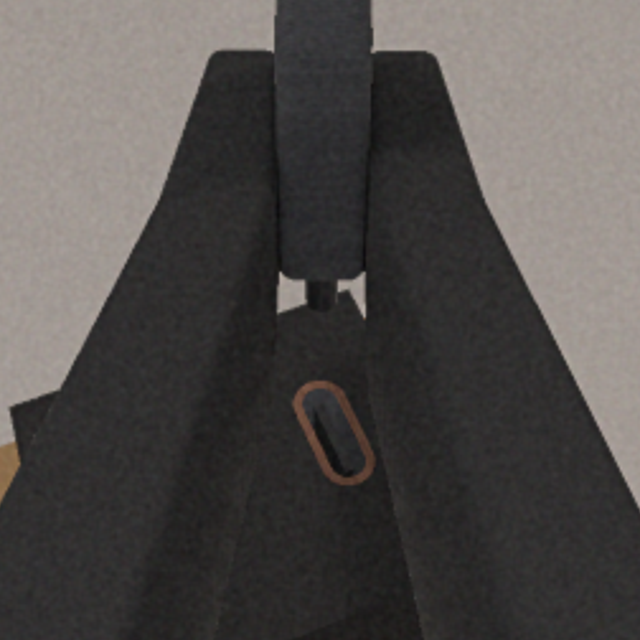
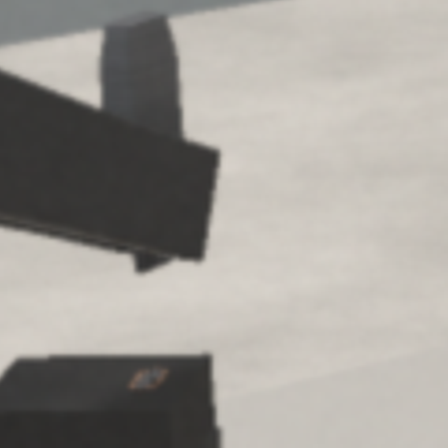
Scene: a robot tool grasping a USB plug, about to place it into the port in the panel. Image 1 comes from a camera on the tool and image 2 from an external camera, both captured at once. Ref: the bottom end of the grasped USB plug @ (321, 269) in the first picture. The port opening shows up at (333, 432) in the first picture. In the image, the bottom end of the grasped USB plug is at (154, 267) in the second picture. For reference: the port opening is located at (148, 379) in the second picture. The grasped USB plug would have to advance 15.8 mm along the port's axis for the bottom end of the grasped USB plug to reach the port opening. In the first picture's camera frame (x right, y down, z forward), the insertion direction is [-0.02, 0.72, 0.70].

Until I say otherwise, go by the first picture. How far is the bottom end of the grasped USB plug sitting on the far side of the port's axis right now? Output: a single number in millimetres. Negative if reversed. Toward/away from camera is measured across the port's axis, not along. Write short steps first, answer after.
The first picture: tip at (321, 269), port at (333, 432)
The second picture: tip at (154, 267), port at (148, 379)
Let g be the gap along the axis, d the offset away from the first picture's camera, and s the offset to the right in the first picture
s ≈ -1.1 mm
In the first picture it looks 12.3 mm out along the axis: 0.52 g + 0.85 d + 0.01 s = 12.3
In the second picture it looks 16.4 mm out along the axis: 0.96 g + 0.22 d - 0.18 s = 16.4
Solving: g = 15.8 mm, d = 4.8 mm
=> 4.8

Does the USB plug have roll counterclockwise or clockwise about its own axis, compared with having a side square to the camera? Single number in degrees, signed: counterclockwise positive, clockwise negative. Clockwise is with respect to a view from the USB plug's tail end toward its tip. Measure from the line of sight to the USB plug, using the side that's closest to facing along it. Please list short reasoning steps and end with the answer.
Across its tip, its midline runs from (305, 269) to (337, 269)
Square to the camera, that would run from (305, 269) to (337, 269)
So it's rolled about 0°
=> 0

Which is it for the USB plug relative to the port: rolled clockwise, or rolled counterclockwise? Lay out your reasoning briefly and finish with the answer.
Across its tip, its midline runs from (305, 269) to (337, 269)
Matched to the port, that would run from (306, 274) to (336, 264)
So it's rolled about 23° clockwise
=> Clockwise
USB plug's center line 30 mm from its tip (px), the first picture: (323, 3)
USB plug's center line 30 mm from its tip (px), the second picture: (139, 71)
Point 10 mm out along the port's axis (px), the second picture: (143, 313)
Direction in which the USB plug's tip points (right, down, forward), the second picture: [0.07, 0.99, 0.10]
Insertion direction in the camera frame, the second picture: [0.07, 0.99, 0.10]
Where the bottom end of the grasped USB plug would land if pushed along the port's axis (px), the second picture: (161, 369)
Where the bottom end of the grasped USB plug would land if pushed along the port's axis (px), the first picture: (320, 381)
